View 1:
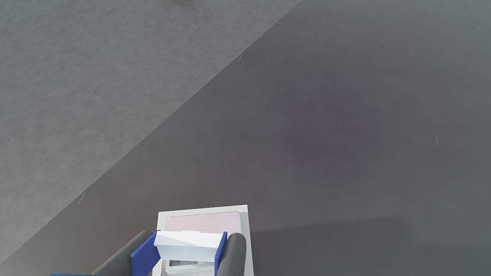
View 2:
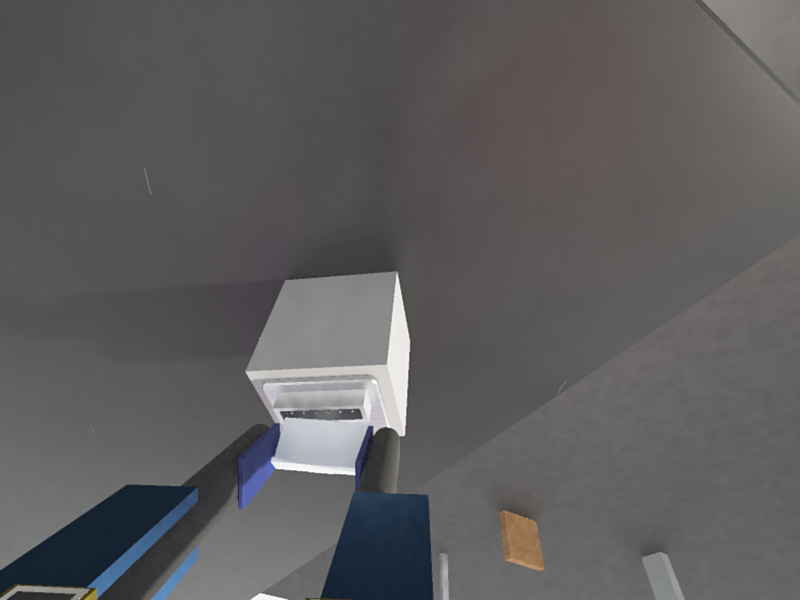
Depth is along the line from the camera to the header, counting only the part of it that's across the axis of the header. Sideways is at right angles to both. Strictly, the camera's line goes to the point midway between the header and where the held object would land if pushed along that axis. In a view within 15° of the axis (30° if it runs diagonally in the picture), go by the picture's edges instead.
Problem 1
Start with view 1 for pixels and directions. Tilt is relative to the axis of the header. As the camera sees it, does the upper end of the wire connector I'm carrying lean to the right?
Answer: Yes
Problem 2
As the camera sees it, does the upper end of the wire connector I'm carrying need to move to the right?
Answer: No
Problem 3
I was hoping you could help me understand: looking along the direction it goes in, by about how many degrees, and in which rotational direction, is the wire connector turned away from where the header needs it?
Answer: 7° clockwise
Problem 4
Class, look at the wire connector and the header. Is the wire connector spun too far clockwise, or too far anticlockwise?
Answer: clockwise
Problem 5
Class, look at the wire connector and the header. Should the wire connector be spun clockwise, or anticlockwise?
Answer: anticlockwise
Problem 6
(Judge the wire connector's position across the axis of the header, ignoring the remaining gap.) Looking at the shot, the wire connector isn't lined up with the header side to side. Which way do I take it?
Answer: Right
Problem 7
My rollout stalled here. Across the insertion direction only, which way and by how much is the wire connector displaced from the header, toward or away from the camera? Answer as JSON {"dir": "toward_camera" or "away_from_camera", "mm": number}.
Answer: {"dir": "away_from_camera", "mm": 2.2}
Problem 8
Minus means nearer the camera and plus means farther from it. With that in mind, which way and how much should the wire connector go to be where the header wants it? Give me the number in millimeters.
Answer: -2.2 mm
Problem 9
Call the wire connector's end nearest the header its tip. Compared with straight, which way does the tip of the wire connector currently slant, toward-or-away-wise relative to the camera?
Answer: Toward the camera
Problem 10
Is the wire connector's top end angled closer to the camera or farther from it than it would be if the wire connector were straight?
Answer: It's angled farther from the camera.
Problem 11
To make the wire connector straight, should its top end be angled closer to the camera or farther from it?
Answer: It should be angled closer to the camera.
